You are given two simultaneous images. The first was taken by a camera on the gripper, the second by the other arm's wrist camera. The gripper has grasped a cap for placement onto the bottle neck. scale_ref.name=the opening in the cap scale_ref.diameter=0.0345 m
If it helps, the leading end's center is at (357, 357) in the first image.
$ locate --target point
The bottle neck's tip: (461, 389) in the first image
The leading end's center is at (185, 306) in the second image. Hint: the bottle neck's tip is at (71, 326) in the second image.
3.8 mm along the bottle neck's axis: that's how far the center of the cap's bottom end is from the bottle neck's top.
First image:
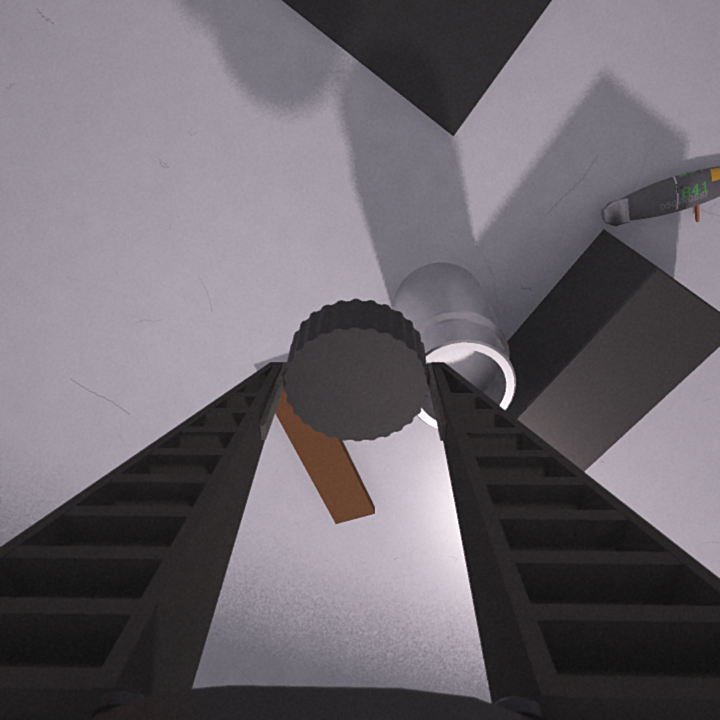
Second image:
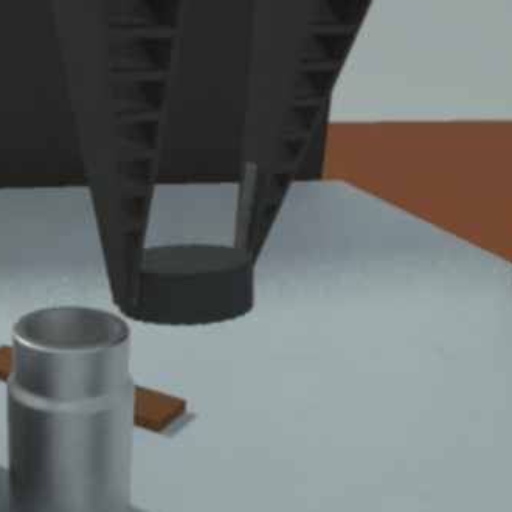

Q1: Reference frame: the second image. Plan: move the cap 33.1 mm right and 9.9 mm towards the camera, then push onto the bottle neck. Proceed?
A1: No. That move goes the wrong way. Tilt the cap's back end 5° right and 5° towards the camera, pivoting on its leading end. Move the cap 33.1 mm left and 9.9 mm towards the camera. Then slide it straight on.
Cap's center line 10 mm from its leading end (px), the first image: (356, 378)
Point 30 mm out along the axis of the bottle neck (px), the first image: (477, 449)
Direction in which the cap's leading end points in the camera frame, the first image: [0.02, -0.58, 0.81]
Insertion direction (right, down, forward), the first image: [0.02, -0.48, 0.88]
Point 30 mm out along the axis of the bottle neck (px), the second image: (71, 225)
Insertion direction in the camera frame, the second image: [-0.02, 0.93, 0.37]
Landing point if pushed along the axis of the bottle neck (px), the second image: (185, 318)
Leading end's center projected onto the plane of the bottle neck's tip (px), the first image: (357, 351)

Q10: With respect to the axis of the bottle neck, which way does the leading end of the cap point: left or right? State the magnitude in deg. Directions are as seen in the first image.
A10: Right, 1°

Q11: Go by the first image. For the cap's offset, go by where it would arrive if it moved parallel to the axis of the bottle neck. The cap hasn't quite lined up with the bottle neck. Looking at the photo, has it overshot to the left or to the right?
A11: It has overshot to the left.

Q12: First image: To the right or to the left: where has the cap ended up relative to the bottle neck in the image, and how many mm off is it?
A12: To the left, 29.8 mm
